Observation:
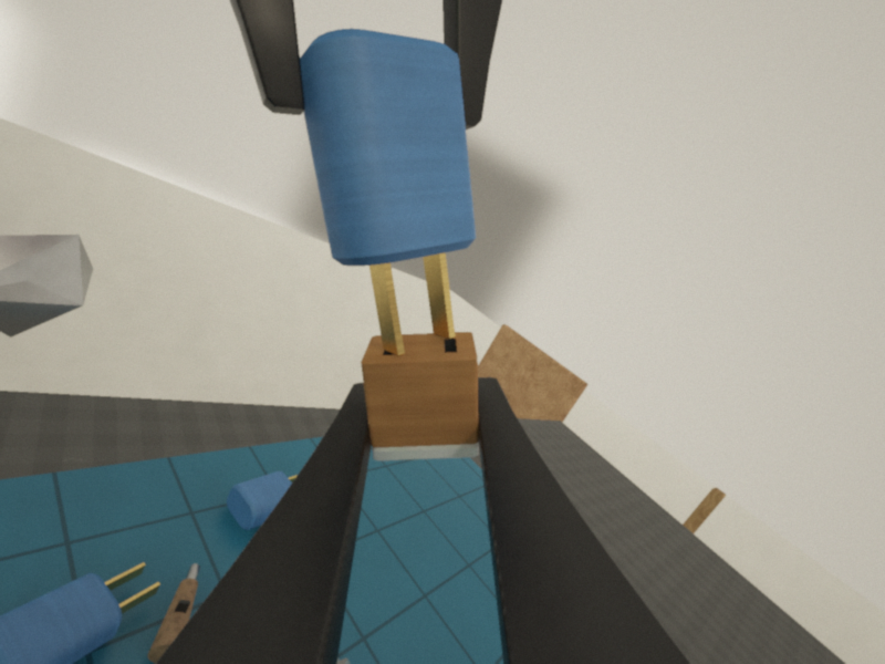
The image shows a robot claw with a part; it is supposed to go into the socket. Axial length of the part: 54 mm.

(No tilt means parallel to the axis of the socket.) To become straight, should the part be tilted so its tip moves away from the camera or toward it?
It should be tilted so its tip moves away from the camera.
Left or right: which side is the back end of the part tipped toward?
Left
